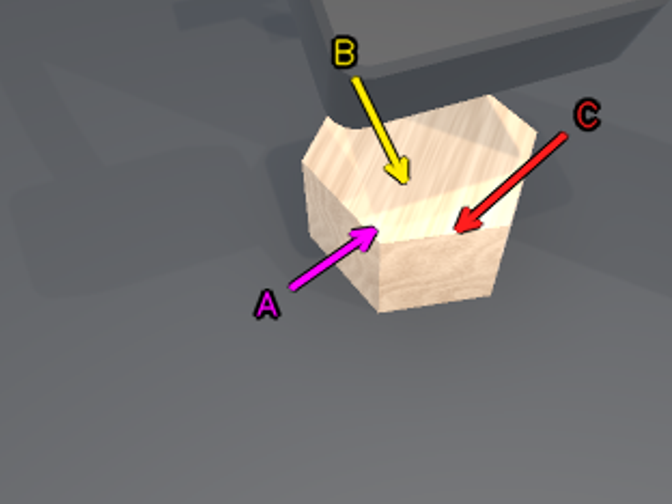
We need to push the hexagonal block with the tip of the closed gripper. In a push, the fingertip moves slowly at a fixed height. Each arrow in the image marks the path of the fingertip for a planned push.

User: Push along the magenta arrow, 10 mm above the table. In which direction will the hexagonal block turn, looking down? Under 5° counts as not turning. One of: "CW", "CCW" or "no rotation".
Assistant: no rotation
